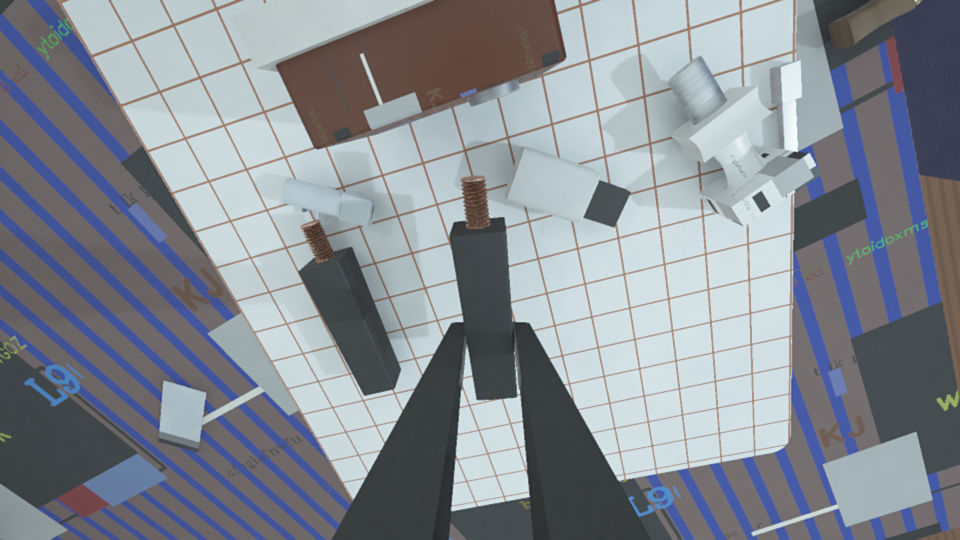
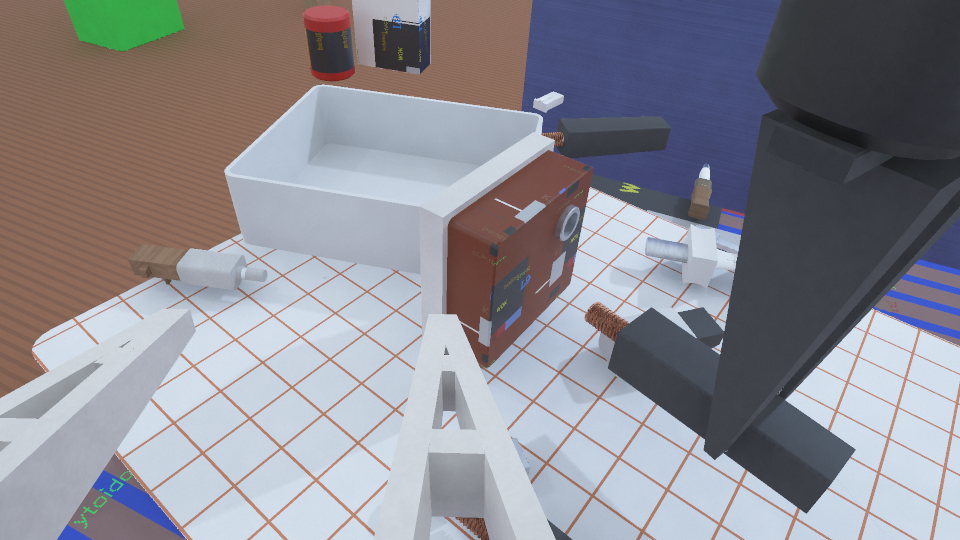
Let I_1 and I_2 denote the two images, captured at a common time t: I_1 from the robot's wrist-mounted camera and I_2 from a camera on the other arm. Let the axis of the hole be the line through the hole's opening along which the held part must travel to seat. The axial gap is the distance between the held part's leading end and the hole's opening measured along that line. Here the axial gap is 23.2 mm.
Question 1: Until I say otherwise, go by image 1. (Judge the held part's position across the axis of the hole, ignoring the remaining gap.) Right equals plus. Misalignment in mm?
-14.9 mm
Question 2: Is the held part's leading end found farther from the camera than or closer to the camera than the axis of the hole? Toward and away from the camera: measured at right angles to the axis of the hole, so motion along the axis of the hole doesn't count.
farther
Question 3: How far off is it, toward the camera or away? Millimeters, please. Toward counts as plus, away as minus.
-24.3 mm
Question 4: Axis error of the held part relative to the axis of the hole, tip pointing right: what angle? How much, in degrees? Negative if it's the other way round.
12
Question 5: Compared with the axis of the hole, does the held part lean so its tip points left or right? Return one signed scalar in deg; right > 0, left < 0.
12
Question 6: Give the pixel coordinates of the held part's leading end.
(472, 177)
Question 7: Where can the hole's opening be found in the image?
(495, 98)
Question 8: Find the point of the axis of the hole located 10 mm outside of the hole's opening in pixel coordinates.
(505, 132)
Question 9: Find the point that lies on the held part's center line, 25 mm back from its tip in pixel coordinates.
(479, 240)
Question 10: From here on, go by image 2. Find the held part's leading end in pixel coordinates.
(592, 311)
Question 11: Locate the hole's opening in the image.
(570, 224)
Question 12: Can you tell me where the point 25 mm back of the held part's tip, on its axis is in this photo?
(642, 346)
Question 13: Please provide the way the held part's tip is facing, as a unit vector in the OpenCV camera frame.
[-0.66, -0.50, 0.56]
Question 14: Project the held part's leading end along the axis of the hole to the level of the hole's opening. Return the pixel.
(543, 286)
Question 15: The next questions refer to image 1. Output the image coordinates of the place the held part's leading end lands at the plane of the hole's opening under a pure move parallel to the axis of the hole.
(452, 114)
